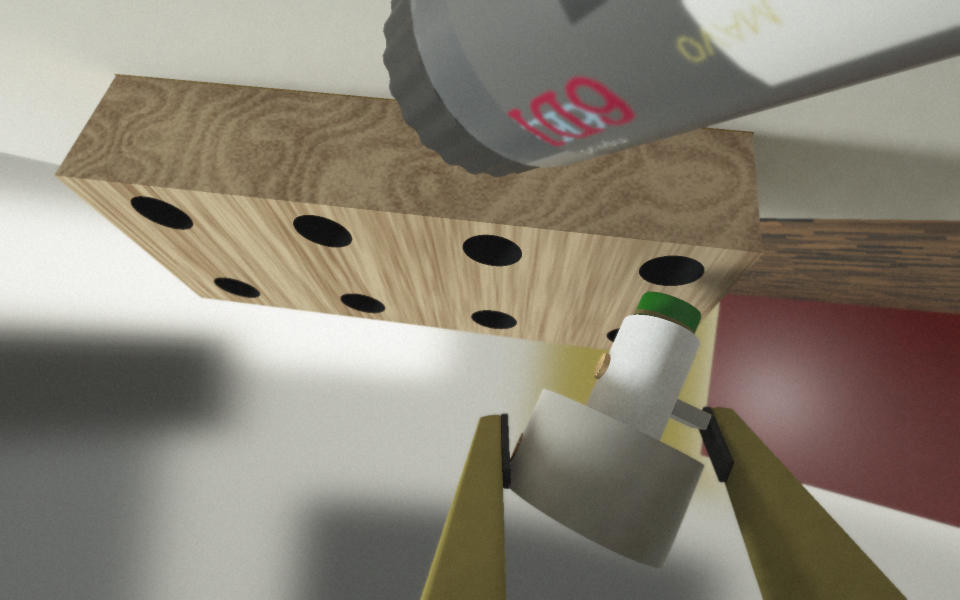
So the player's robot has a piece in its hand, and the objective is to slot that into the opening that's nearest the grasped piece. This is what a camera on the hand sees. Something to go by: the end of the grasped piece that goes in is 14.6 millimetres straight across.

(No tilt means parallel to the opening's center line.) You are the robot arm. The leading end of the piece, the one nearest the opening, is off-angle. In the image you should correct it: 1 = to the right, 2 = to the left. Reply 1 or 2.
2
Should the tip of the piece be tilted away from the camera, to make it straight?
Yes
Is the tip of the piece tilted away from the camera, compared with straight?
No
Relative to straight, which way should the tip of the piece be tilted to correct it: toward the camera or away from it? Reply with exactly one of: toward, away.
away
